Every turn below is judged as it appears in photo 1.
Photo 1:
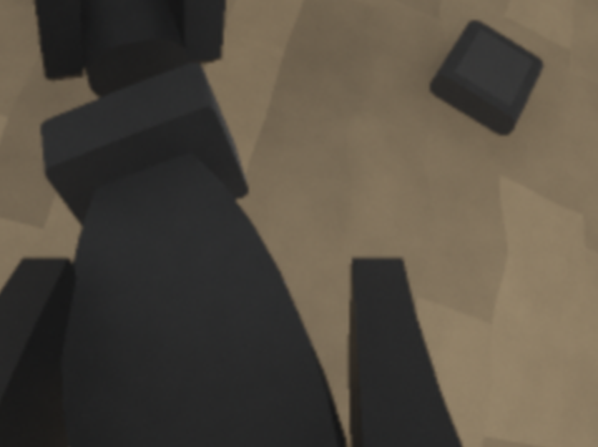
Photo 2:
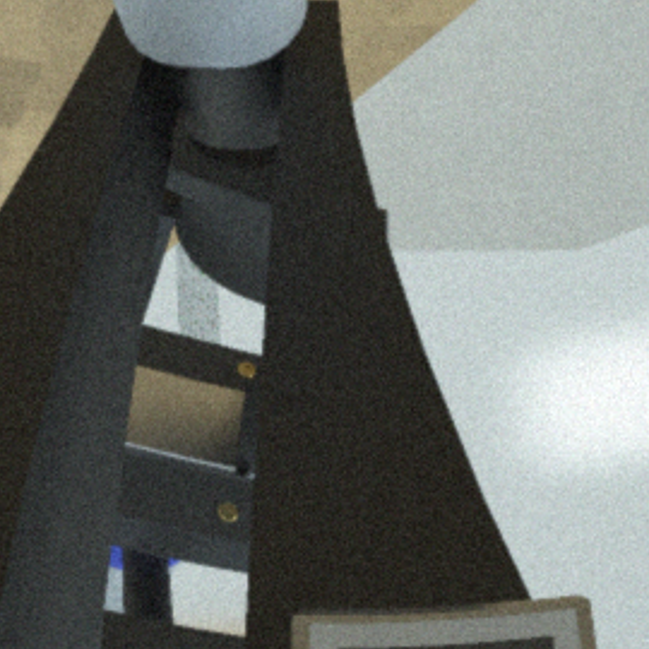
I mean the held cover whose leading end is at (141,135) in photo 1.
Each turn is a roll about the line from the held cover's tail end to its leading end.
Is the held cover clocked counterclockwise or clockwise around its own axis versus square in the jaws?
Counterclockwise
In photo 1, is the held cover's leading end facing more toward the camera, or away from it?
Away
